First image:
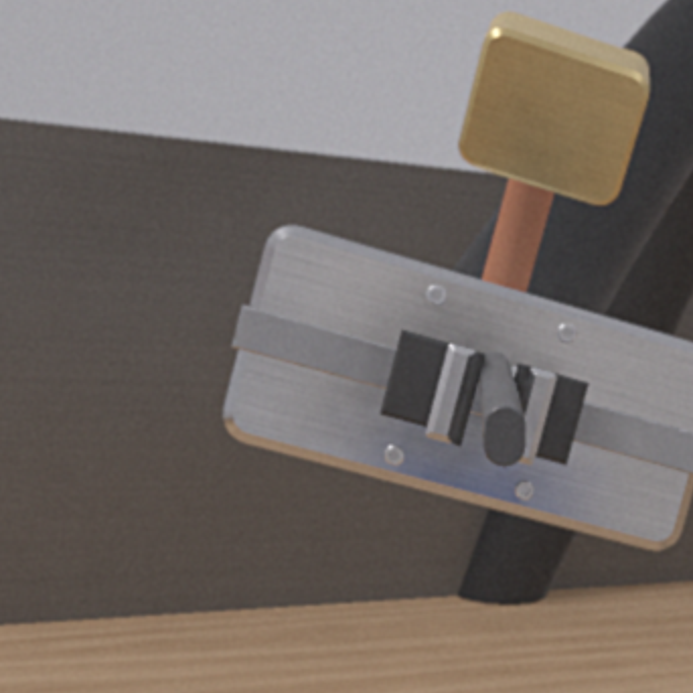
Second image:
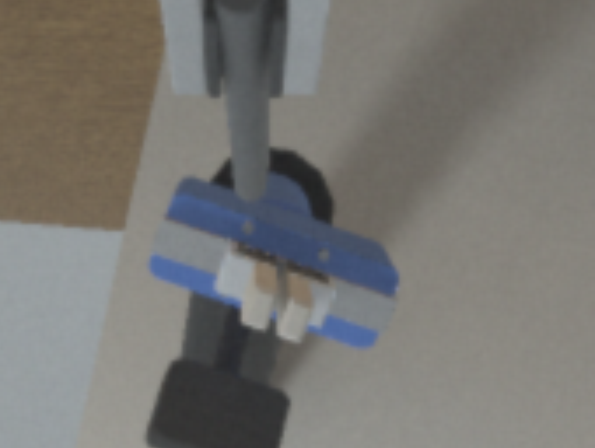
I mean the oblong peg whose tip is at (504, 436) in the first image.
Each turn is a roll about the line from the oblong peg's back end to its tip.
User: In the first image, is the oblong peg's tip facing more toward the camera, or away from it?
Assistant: toward

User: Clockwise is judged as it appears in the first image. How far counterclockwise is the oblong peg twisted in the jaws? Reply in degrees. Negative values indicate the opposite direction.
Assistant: 13
